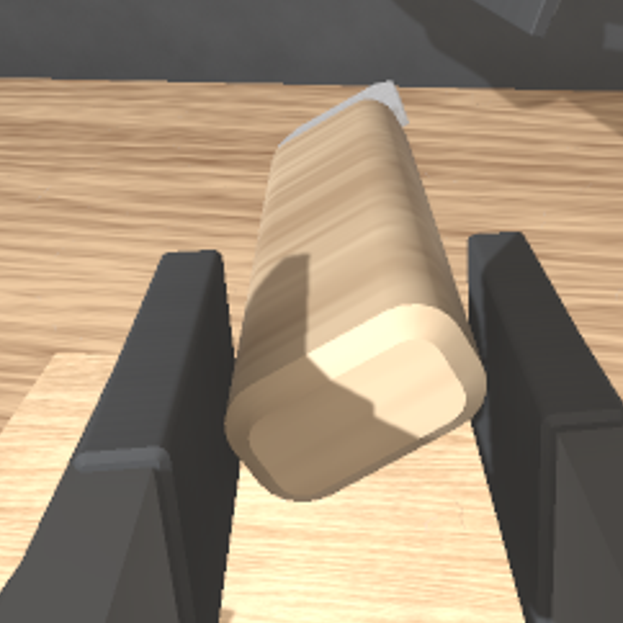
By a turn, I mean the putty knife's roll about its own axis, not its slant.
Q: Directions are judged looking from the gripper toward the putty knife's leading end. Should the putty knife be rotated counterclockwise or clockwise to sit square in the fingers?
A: Clockwise
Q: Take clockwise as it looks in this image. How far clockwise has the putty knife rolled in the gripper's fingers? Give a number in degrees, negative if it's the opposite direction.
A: -27
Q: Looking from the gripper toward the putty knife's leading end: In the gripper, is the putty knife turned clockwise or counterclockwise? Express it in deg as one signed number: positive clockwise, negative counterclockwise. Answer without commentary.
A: -27
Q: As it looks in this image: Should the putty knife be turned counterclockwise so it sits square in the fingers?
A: No
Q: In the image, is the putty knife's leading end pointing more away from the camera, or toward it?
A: Away
